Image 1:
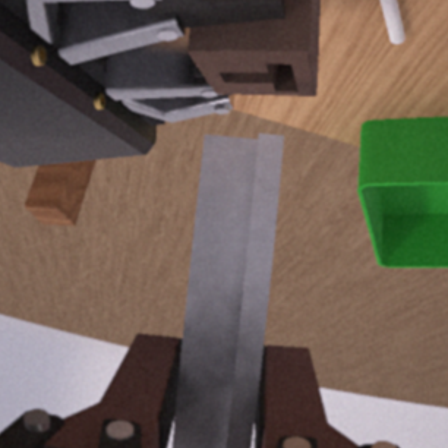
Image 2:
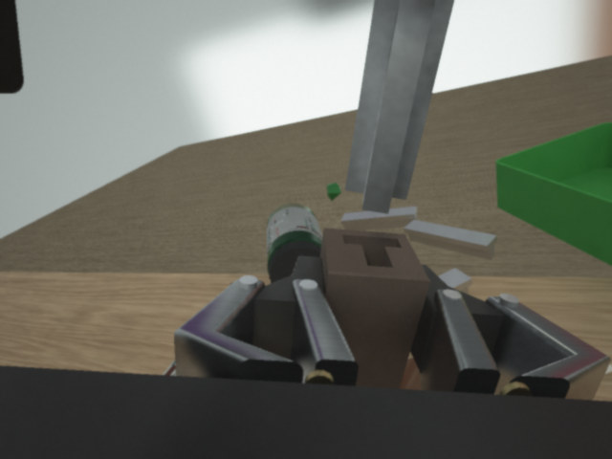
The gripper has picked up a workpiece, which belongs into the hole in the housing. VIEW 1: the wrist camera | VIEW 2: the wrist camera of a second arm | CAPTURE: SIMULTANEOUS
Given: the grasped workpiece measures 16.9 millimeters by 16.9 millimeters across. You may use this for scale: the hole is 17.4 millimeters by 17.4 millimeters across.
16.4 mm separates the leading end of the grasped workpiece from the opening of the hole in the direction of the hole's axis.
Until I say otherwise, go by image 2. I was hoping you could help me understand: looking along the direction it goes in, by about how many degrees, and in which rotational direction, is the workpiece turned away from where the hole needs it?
10.3° clockwise
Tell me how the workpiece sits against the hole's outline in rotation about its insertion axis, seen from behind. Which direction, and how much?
Clockwise, 10.3 degrees
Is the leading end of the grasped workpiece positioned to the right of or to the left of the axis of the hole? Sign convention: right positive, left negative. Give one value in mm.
-2
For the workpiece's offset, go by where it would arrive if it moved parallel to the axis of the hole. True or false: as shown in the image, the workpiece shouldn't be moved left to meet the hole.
True
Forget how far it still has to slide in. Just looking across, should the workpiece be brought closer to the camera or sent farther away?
farther away
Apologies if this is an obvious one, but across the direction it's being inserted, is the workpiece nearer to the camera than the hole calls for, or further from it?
nearer
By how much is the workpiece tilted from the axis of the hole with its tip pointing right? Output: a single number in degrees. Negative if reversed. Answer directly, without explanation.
-0.8
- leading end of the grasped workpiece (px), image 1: [243, 141]
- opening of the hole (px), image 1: [258, 78]
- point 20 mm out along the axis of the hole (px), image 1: [251, 160]
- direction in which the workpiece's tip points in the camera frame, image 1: [0.10, -0.99, 0.06]
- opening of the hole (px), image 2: [374, 250]
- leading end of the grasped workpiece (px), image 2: [375, 199]
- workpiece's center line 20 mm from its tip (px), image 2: [390, 122]
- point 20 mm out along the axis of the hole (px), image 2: [387, 185]
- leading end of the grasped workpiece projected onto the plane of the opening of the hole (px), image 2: [365, 252]
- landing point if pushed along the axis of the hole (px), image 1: [249, 73]
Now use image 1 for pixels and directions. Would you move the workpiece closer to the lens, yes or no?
No
